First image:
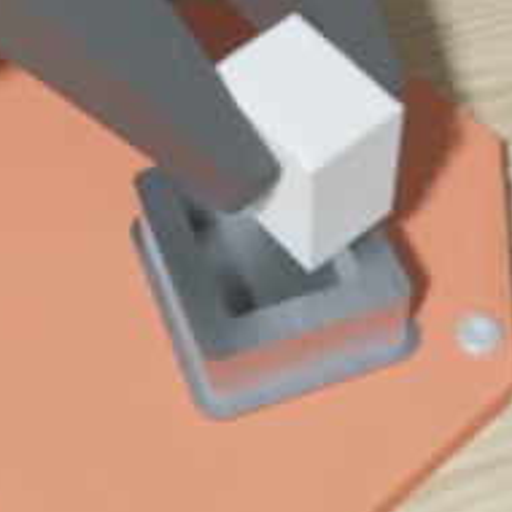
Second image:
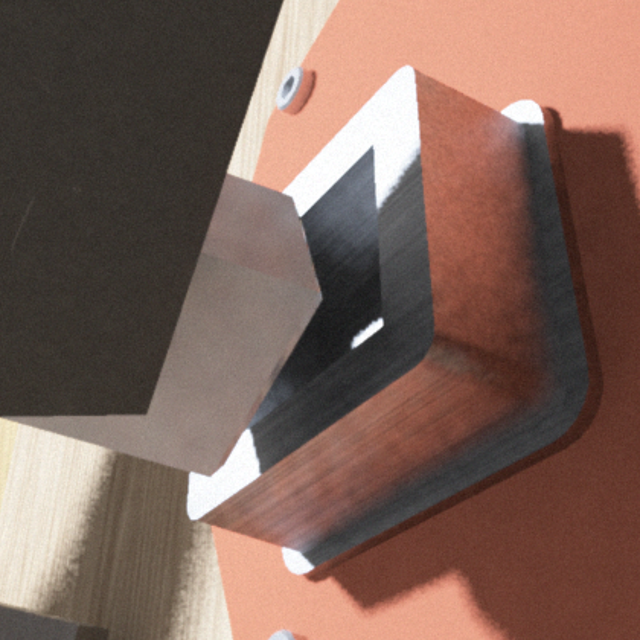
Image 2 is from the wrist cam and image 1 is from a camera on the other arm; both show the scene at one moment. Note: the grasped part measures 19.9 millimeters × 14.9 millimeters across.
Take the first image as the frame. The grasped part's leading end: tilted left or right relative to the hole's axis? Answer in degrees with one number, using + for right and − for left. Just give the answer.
-1

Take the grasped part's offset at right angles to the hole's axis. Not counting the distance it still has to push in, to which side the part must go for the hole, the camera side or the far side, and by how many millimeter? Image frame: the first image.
To the camera side, 2.8 mm.

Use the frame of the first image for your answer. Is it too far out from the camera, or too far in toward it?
Too far out from the camera, 2.8 mm.

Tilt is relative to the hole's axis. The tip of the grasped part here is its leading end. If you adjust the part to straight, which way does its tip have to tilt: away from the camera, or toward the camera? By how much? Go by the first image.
Toward the camera, 7 degrees

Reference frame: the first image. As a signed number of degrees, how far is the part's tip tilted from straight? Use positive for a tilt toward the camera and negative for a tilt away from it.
-7°

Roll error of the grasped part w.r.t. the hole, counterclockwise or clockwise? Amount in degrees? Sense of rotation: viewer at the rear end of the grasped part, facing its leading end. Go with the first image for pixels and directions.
20 degrees counterclockwise

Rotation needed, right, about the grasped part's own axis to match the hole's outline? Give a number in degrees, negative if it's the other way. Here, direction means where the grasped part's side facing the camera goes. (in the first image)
-20
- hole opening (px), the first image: (266,231)
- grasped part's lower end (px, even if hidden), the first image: (303,198)
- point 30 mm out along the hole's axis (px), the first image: (256,85)
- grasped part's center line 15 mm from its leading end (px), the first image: (303,138)
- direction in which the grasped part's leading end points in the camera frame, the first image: [0.00, 0.36, 0.93]
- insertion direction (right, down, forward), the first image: [0.02, 0.47, 0.88]
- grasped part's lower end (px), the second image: (262,339)
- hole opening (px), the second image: (293,303)
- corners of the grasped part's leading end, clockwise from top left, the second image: (299,215), (322,298), (225,464), (215,371)
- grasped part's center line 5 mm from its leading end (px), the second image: (208,322)
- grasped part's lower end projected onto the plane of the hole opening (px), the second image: (298,353)
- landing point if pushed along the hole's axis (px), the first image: (303,214)
